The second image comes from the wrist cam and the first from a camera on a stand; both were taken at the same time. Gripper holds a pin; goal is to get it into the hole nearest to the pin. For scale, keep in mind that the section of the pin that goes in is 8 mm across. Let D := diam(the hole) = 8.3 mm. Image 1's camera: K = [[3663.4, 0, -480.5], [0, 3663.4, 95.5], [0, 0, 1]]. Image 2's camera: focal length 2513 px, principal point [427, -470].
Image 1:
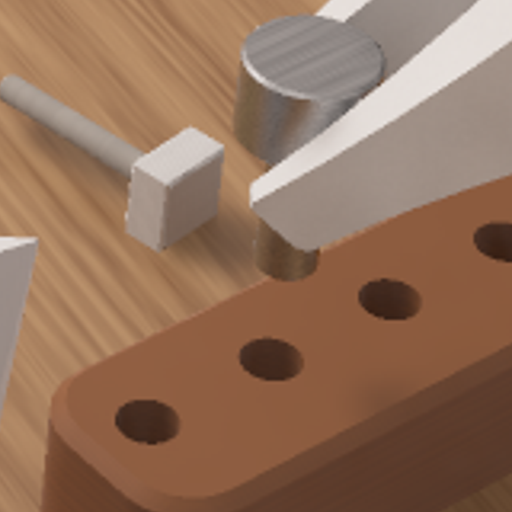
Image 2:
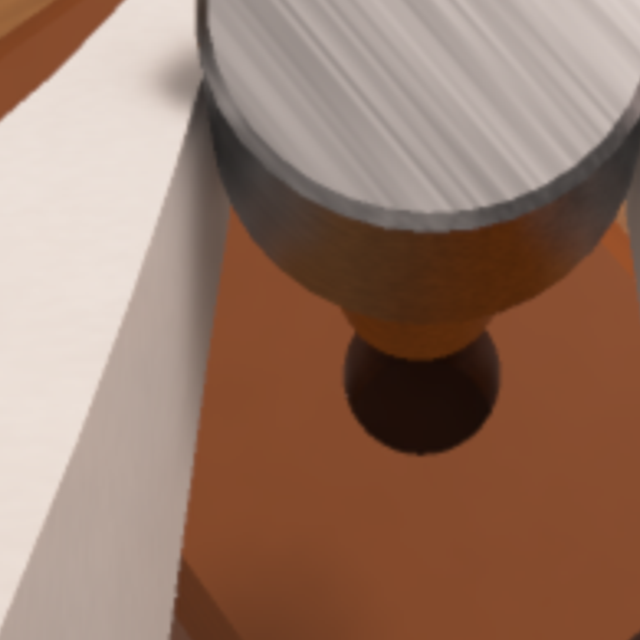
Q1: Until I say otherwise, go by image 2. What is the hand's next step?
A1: It's lined up and straight, so slide it straight in.
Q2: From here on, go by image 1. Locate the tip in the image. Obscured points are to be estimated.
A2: [284, 264]
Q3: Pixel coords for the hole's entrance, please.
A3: [271, 359]
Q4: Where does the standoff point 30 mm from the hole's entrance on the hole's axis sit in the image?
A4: [296, 178]
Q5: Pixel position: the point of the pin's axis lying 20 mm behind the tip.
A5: [302, 138]
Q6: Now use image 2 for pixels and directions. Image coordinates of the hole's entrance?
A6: [421, 373]
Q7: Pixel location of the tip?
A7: [419, 277]
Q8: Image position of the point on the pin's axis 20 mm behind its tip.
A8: [425, 122]
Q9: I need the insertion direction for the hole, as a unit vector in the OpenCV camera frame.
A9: [0.00, 0.56, 0.83]
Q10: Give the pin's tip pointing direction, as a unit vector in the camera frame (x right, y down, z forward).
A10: [-0.02, 0.56, 0.83]
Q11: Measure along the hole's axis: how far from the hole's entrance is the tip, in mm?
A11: 16.1 mm
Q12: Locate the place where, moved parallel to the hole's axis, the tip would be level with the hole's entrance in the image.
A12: [419, 373]
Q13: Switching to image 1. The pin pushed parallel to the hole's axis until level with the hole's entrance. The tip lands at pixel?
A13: [271, 360]
